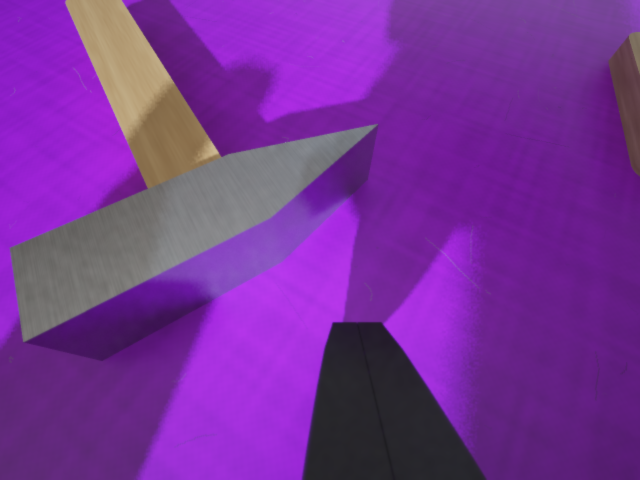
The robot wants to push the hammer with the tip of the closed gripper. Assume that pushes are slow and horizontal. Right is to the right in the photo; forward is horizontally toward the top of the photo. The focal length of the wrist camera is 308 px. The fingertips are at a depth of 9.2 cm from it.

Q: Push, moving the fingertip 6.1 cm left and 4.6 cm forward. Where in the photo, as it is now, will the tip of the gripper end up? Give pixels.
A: (186, 214)

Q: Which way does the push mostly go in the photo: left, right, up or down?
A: left

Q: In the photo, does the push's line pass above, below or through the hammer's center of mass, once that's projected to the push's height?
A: Through it

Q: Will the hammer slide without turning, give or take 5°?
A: Yes

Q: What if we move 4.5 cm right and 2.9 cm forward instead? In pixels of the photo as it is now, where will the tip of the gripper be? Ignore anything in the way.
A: (482, 256)

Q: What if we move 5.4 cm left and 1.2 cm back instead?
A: (164, 388)

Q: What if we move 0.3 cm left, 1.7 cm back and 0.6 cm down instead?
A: (347, 410)

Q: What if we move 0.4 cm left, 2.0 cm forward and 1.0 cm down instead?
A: (339, 290)
